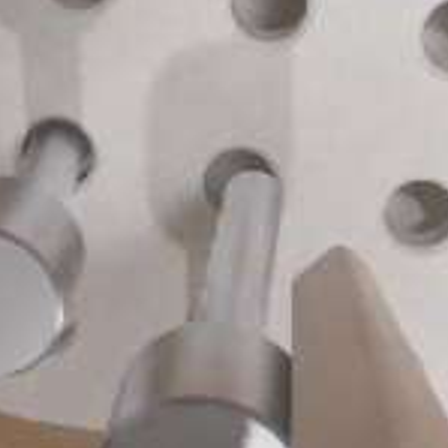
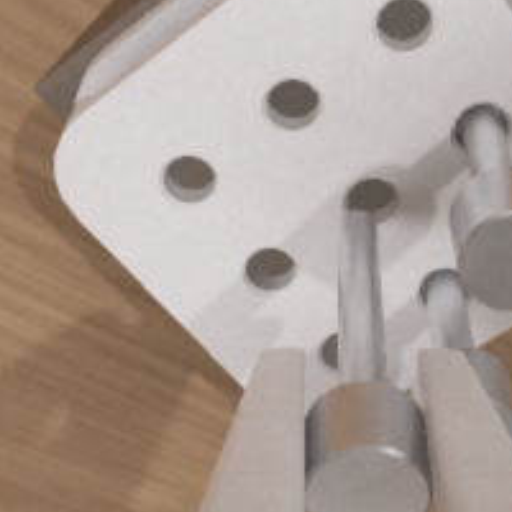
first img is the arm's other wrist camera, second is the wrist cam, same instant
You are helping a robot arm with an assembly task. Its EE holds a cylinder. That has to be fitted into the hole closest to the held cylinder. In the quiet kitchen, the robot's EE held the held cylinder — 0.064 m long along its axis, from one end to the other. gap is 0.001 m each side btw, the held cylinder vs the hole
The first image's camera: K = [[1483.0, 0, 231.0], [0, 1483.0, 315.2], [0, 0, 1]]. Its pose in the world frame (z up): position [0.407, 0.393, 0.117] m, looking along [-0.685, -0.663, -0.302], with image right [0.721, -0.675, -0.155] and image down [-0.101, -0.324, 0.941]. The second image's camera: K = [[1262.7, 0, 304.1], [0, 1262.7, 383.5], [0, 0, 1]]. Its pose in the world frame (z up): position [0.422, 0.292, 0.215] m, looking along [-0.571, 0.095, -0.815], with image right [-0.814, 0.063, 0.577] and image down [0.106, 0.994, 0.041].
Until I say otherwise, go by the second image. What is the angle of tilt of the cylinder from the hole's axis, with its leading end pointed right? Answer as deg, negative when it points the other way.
1
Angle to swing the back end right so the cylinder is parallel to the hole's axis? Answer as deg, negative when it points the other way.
1
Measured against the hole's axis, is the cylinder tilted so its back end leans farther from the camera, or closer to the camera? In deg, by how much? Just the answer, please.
1 degree farther
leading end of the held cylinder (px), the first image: [253, 198]
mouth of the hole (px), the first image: [238, 186]
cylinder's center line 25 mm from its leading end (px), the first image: [237, 285]
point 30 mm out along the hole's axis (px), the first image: [219, 293]
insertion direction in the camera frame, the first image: [0.07, -0.43, 0.90]
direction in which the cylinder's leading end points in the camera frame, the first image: [0.07, -0.40, 0.91]
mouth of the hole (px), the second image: [372, 204]
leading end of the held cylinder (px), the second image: [357, 227]
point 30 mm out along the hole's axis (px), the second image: [380, 301]
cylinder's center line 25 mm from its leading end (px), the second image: [360, 315]
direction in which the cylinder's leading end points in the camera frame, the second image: [0.01, -0.60, 0.80]
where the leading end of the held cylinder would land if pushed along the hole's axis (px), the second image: [355, 203]
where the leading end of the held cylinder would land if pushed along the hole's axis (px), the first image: [257, 172]
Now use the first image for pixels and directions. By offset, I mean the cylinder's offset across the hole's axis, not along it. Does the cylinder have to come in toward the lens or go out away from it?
out
